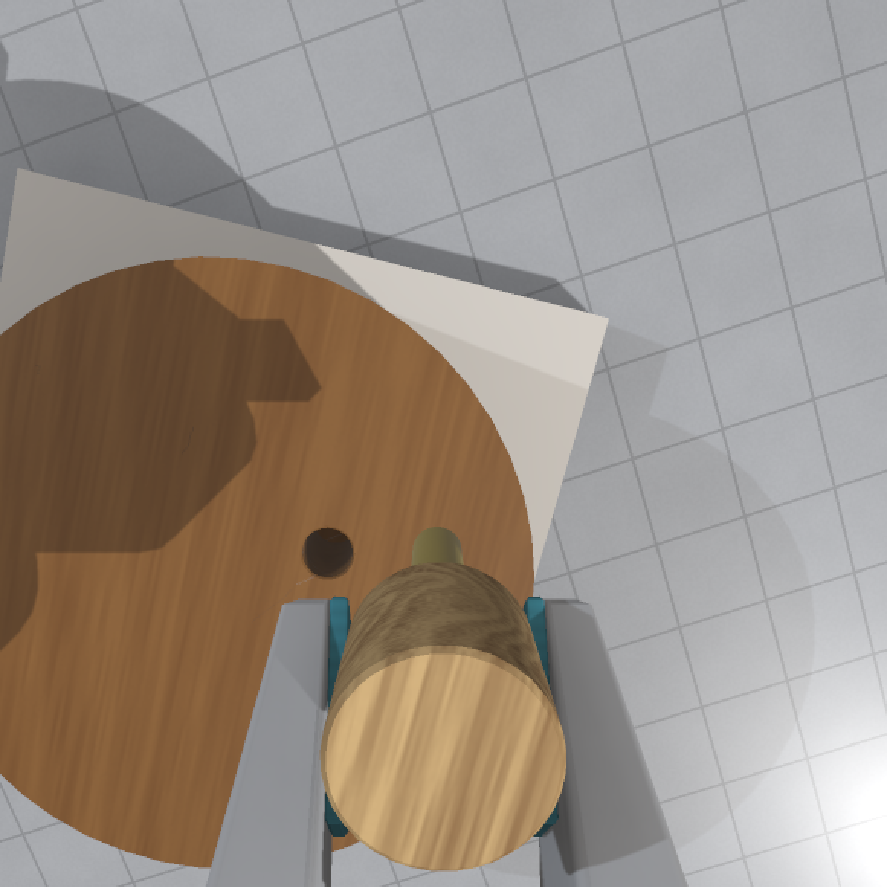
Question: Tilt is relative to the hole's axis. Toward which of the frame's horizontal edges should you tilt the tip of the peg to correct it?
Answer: Toward the bottom edge
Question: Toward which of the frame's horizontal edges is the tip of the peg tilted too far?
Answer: Toward the top edge
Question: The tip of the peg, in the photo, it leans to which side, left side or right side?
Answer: right
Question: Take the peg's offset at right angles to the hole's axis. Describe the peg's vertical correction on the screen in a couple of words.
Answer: Move it down
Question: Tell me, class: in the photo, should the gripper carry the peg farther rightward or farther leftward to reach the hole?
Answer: It should carry it farther leftward.
